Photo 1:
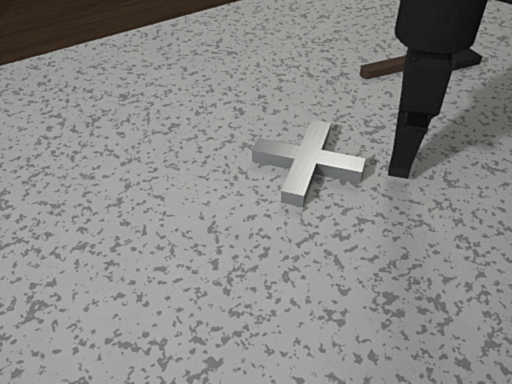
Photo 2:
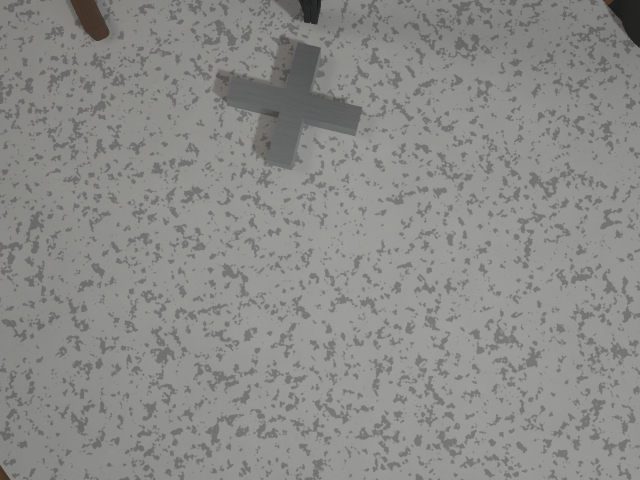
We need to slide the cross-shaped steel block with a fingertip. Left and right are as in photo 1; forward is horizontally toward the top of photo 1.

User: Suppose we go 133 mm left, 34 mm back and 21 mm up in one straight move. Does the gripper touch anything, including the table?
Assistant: Yes
